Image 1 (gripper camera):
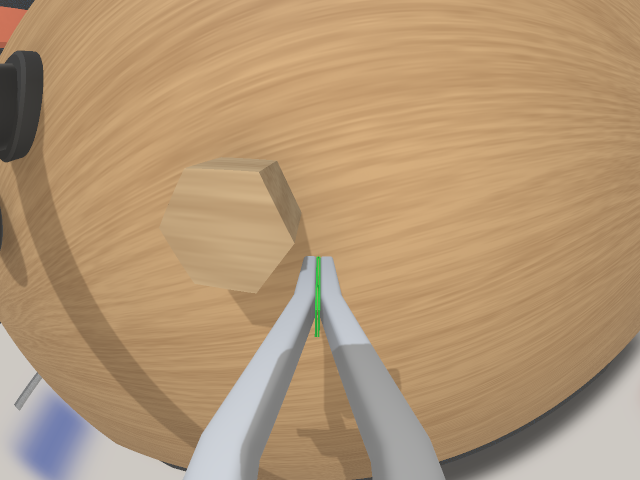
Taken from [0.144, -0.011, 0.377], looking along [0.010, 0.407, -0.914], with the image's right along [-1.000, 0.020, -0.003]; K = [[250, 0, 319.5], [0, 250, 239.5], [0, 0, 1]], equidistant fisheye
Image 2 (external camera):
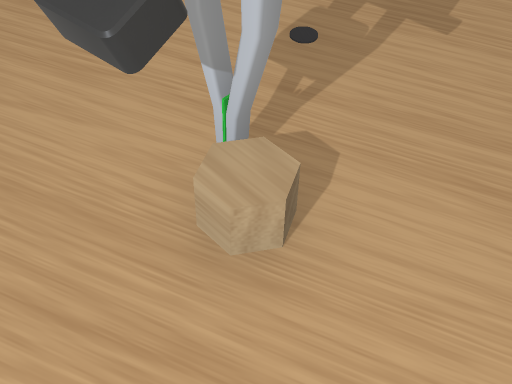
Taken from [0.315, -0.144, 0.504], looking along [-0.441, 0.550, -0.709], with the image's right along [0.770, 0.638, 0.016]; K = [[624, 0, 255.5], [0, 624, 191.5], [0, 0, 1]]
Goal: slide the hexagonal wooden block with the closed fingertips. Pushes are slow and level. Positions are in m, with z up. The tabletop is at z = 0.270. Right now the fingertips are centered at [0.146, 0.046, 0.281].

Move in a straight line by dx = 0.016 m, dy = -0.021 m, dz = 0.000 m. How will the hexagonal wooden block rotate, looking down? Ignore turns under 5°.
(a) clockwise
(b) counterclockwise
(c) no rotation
b

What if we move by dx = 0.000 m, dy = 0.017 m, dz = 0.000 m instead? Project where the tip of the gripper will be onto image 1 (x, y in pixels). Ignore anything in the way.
[319, 298]
